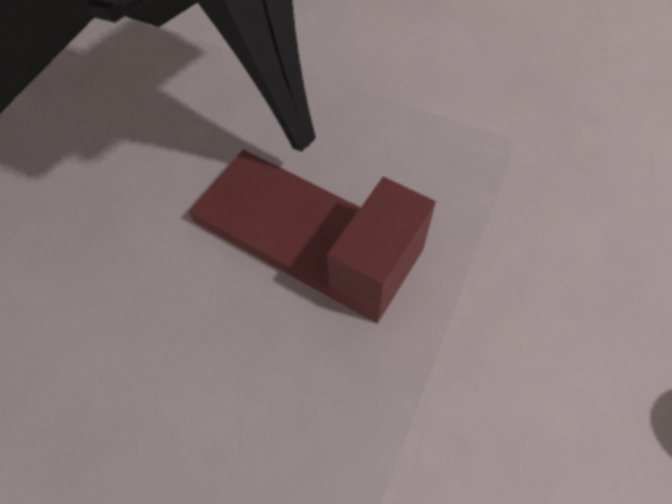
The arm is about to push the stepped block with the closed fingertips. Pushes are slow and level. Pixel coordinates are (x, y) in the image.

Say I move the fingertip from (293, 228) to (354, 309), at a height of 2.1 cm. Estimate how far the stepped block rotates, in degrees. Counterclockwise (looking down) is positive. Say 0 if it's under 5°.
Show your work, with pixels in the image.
In the image, it goes mostly down.
The center of mass is at (337, 237). Projected to the push's height, it's at (336, 232).
The push's line passes left of the center of mass.
Pushing down, left of the center of mass, turns it counterclockwise.
Answer: 18
